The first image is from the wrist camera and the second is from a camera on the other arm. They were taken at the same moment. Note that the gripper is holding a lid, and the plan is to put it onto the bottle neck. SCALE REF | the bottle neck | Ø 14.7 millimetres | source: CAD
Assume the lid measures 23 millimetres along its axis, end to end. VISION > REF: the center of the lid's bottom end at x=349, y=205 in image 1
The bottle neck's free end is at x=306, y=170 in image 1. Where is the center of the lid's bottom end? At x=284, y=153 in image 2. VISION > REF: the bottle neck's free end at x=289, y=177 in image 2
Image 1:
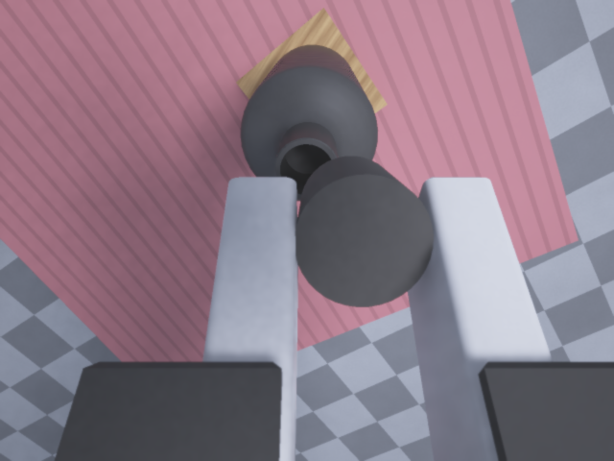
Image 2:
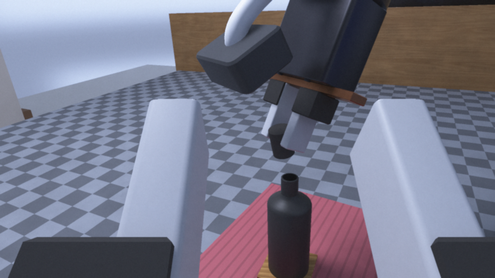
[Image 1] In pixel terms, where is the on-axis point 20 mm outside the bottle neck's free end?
x=304, y=207
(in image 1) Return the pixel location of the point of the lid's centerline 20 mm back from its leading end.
x=360, y=236
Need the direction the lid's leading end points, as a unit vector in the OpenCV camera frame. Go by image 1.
[0.02, -0.27, 0.96]
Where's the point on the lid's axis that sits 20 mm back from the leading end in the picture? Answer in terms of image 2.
x=279, y=132
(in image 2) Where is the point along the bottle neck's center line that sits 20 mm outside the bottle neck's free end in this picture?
x=290, y=155
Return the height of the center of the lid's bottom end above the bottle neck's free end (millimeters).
18.9 mm
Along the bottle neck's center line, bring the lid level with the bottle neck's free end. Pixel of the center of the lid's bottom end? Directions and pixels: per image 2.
x=283, y=172
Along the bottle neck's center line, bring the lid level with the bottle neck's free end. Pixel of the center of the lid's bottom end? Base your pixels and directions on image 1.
x=344, y=170
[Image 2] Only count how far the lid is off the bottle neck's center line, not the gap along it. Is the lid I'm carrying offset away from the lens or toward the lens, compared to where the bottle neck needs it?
It's offset away from the lens.
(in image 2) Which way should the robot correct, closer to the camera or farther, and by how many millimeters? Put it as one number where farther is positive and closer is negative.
-6.8 mm
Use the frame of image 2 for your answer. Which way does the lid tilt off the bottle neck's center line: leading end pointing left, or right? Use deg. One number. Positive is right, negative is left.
10
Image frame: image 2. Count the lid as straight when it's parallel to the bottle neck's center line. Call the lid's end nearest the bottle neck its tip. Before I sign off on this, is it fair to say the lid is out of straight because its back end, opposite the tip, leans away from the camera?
No
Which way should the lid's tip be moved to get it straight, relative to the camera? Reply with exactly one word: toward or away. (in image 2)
toward
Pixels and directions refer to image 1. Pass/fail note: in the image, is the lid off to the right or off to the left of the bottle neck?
Off to the right
